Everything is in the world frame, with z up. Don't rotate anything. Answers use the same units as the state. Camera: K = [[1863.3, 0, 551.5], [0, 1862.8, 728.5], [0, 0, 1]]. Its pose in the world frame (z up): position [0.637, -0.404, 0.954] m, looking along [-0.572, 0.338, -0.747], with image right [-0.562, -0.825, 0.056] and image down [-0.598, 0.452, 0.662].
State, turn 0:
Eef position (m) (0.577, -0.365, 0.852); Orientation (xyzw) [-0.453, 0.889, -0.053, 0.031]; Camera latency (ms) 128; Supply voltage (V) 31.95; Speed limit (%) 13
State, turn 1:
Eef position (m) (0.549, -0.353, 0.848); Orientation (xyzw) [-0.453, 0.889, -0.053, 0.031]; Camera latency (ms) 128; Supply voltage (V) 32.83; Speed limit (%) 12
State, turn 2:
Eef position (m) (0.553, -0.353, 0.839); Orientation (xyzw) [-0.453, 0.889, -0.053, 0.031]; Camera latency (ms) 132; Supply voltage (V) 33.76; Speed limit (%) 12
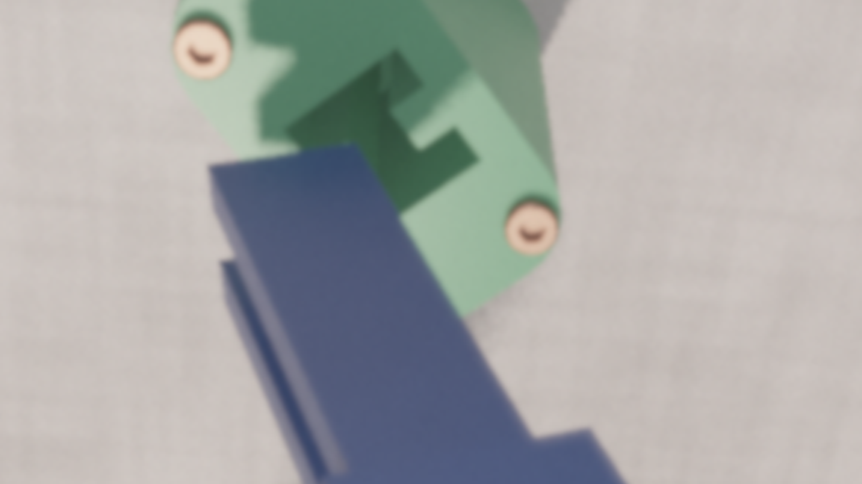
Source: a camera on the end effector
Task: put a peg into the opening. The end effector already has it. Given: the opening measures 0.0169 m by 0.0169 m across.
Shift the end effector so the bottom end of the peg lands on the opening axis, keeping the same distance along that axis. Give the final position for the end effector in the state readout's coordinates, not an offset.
(0.548, -0.362, 0.839)

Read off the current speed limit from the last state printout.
12%

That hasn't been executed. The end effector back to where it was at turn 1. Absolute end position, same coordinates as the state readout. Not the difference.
(0.549, -0.353, 0.848)
